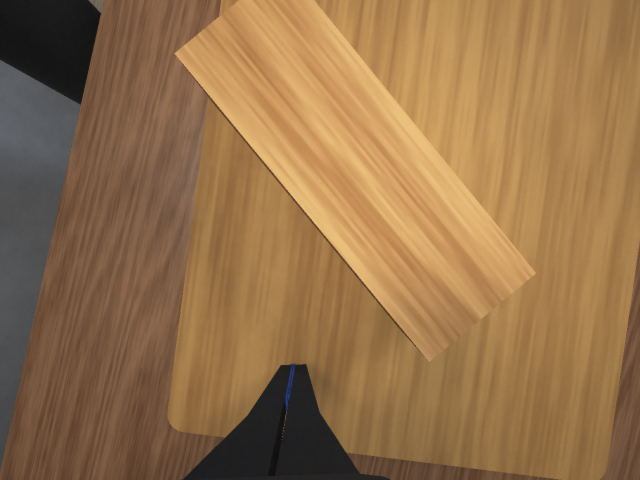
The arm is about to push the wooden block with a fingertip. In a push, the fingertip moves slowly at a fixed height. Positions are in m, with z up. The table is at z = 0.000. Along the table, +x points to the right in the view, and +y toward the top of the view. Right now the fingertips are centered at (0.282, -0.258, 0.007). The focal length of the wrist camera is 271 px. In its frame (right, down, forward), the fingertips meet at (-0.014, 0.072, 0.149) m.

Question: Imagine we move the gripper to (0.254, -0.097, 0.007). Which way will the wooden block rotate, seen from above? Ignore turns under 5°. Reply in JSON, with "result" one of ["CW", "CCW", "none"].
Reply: {"result": "CW"}

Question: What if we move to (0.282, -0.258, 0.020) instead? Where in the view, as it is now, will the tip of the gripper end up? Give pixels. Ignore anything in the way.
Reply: (291, 382)
